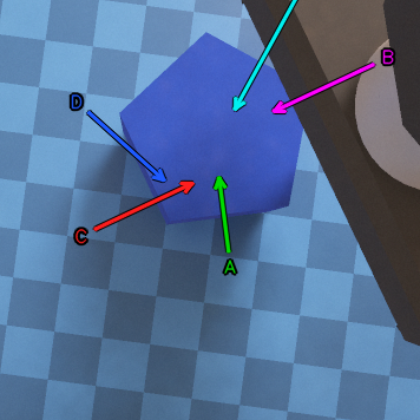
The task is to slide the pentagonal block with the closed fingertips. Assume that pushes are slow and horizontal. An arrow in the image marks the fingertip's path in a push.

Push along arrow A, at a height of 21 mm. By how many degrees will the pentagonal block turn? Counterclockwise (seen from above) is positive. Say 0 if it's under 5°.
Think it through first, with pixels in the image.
The push goes from [228, 251] to [219, 178].
In the image, it goes mostly up.
The center of mass is at [213, 141].
The push's line passes through the center of mass.
Pushing up, through the center of mass, slides it with almost no turn.
Answer: 0
